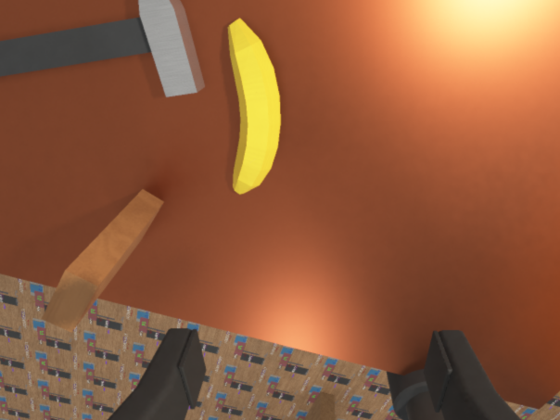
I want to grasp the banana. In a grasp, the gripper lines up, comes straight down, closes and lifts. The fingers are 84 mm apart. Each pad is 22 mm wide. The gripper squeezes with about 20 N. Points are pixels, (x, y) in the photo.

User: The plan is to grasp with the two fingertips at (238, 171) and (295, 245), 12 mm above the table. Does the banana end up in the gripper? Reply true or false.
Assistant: false
